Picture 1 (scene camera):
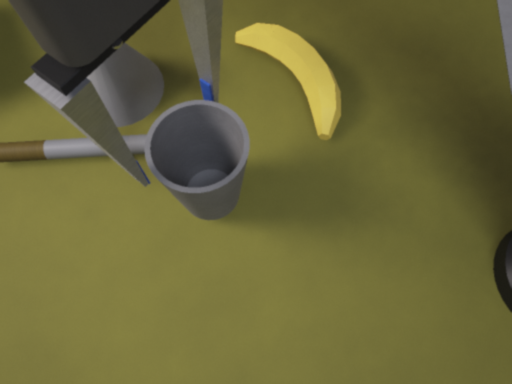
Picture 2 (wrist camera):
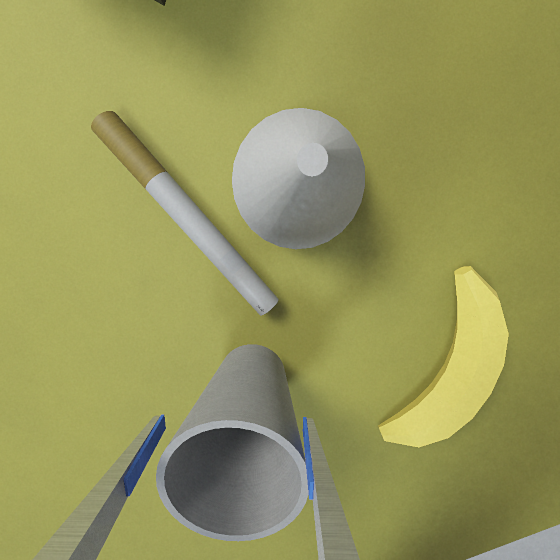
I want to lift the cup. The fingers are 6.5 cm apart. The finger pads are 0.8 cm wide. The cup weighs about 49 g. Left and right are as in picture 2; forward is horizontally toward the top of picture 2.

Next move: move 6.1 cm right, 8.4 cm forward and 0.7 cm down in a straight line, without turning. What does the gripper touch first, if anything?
Nothing
